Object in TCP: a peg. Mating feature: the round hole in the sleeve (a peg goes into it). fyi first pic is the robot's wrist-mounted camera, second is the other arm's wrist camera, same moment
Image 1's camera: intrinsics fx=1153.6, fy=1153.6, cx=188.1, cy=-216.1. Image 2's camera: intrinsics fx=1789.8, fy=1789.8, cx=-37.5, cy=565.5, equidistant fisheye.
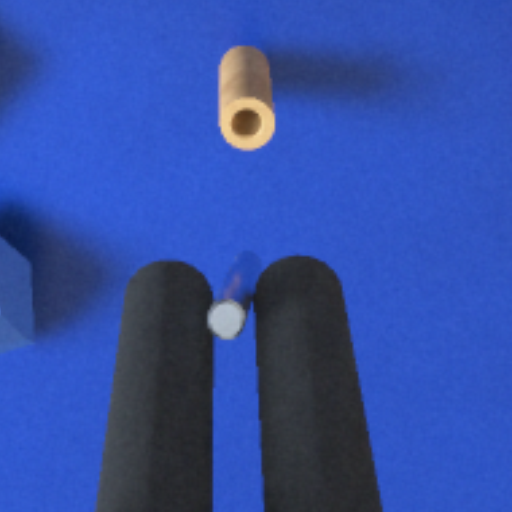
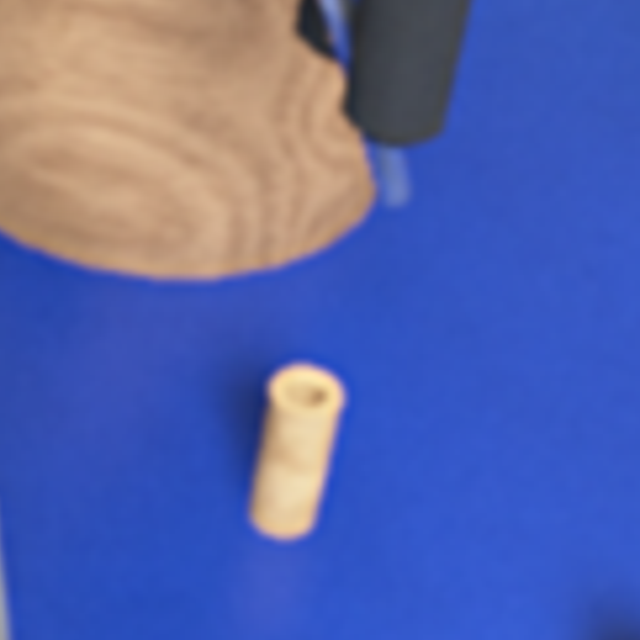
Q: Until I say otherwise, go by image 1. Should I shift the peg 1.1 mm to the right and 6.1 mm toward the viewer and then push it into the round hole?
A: No. Tilt the peg's rear end 4.2 deg to the right and 22.6 deg away from the viewer, pivoting on its leading end. Then make that move, and push it straight in.
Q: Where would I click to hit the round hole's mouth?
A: [247, 123]
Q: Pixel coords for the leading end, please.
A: [247, 266]
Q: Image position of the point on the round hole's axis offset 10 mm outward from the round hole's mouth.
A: [248, 150]
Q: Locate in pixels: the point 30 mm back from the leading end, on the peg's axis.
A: [231, 306]
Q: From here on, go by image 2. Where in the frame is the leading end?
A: [394, 195]
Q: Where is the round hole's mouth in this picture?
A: [306, 391]
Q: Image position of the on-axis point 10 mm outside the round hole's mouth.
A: [317, 338]
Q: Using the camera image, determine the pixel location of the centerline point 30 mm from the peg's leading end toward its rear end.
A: [346, 23]
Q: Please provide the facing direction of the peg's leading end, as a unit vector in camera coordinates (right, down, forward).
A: [0.35, 0.49, 0.79]
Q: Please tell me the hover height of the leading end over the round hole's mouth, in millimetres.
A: 34.8 mm
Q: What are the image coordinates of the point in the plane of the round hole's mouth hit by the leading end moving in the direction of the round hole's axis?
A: [350, 392]
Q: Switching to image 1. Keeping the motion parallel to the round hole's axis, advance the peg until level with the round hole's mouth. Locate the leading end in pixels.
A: [243, 156]
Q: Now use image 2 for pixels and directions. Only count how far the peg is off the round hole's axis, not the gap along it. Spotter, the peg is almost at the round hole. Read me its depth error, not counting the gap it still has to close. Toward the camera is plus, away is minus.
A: -1.8 mm
